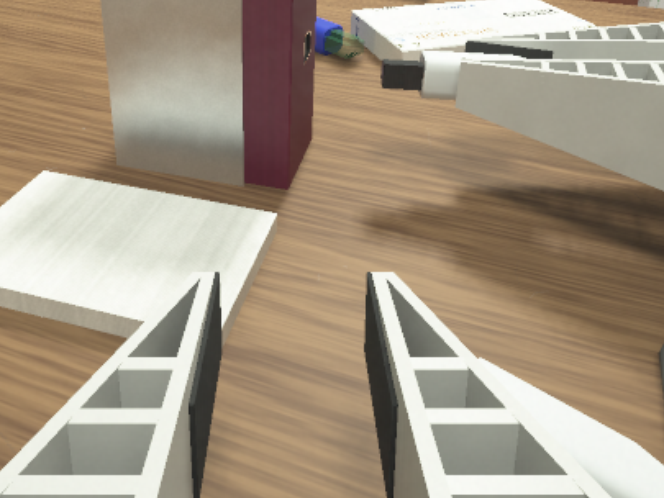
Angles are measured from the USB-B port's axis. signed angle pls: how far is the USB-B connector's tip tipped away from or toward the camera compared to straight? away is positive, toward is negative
-10.8°

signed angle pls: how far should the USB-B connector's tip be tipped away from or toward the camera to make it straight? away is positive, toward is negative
+10.8°

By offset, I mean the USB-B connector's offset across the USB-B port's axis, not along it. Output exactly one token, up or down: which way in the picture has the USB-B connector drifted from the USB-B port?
down

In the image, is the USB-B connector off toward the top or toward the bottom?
Bottom

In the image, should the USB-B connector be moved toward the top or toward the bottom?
Top

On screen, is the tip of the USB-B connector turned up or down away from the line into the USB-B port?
down
